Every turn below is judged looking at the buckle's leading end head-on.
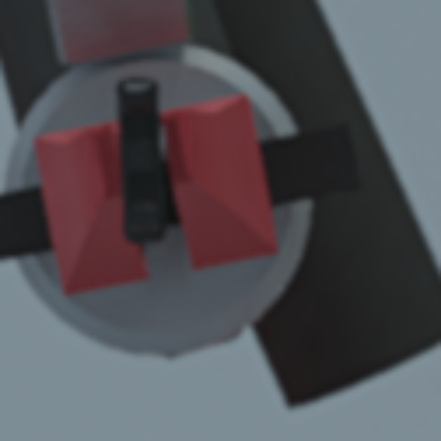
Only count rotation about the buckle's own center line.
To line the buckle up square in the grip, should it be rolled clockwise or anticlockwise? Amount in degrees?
8.1° anticlockwise
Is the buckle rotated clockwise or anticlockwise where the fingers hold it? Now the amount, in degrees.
8.1° clockwise
